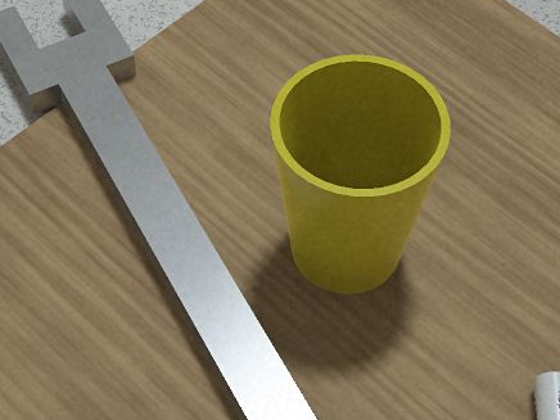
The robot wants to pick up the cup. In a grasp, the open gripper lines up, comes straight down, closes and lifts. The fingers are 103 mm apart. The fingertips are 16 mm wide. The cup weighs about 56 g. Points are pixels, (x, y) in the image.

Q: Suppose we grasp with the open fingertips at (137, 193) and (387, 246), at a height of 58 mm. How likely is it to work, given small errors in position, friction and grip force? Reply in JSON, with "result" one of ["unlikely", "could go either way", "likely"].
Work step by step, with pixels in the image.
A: Way in: a finger hits the cup at (399, 189).
Answer: {"result": "unlikely"}
